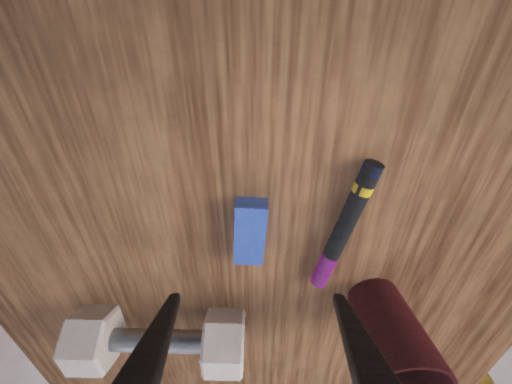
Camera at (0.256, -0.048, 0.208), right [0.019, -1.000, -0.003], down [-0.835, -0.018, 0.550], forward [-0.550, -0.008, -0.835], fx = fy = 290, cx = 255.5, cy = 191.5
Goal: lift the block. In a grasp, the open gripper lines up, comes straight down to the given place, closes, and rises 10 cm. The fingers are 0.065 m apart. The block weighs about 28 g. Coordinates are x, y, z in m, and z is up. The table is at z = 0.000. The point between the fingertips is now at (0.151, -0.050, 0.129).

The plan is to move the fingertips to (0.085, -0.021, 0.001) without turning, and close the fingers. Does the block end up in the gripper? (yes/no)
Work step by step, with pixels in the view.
Open fingertips: (188, 223) and (259, 223)
Their height above the table: 0.001 m
Way in: a finger hits the block at (259, 236).
Answer: no
